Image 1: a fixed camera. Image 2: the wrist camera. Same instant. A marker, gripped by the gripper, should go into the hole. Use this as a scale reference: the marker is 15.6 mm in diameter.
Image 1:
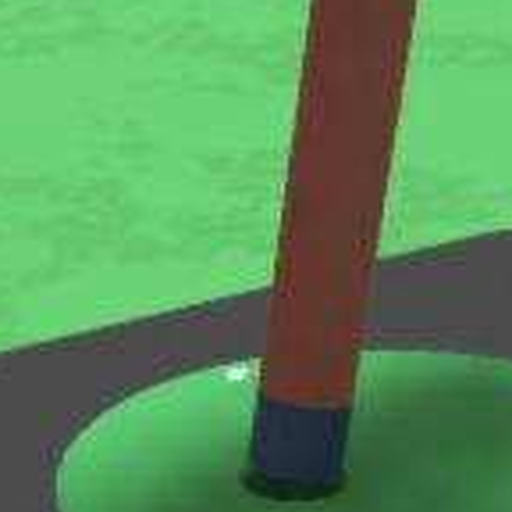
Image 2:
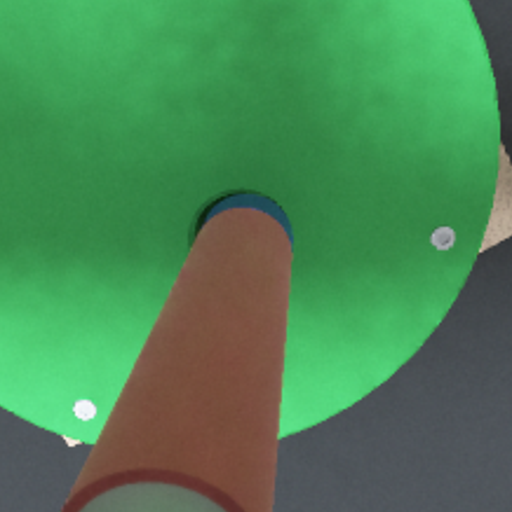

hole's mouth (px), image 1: [293, 478]
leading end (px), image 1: [294, 468]
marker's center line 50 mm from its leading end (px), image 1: [340, 160]
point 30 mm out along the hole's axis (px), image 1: [300, 300]
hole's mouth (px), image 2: [240, 238]
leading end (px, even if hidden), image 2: [247, 237]
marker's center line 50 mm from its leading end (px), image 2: [224, 322]
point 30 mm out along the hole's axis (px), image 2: [244, 295]
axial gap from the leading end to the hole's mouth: 2 mm
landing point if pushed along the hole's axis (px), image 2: [247, 233]
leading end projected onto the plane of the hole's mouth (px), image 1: [293, 482]

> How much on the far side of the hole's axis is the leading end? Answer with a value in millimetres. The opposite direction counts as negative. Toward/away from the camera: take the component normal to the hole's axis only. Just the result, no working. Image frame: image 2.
-1

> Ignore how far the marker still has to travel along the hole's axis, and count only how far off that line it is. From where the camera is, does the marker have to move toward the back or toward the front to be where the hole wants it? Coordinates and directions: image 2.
back

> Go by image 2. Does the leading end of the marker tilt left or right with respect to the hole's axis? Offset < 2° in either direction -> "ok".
right

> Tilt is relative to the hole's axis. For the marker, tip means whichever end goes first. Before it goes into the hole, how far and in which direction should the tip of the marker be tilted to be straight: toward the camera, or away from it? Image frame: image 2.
4° toward the camera

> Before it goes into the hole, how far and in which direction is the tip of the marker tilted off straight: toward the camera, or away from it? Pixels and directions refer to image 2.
4° away from the camera
